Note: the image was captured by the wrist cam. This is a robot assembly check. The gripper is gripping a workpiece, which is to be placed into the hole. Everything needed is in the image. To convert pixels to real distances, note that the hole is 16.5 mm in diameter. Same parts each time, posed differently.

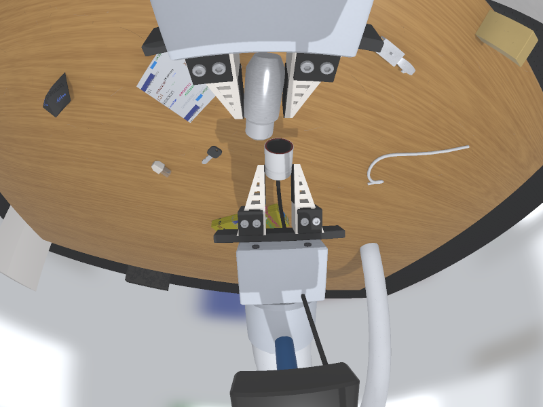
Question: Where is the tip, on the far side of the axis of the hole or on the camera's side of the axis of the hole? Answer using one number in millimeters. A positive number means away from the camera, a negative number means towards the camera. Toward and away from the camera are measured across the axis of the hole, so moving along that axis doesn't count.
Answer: -9.3
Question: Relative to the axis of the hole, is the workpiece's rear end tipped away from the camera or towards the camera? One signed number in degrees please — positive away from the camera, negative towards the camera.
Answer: -2
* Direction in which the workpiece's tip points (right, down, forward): [-0.12, 0.63, 0.77]

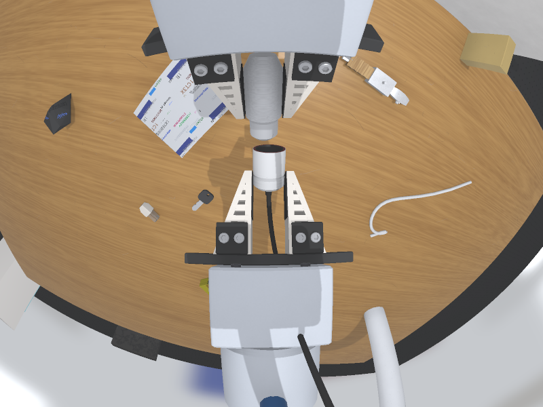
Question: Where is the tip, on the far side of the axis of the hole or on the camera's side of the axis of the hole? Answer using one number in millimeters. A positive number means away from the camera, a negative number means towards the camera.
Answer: 3.8
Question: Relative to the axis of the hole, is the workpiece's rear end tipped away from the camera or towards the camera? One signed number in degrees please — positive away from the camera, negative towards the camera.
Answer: -20
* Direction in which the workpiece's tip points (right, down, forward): [0.00, 0.66, 0.75]

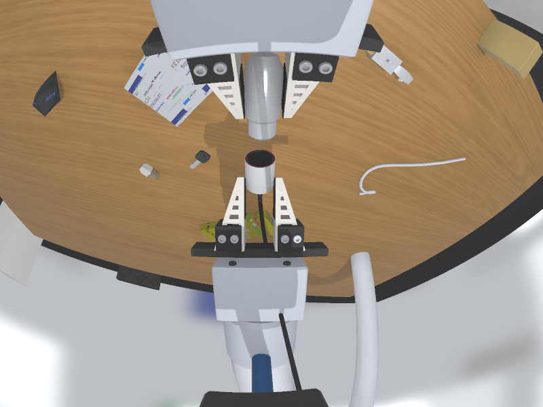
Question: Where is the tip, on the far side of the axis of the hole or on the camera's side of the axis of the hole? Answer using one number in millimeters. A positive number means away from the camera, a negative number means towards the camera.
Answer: 2.2
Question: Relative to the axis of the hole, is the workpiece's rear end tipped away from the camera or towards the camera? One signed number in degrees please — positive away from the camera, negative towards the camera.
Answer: 0
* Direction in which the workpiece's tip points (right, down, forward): [-0.04, 0.67, 0.74]
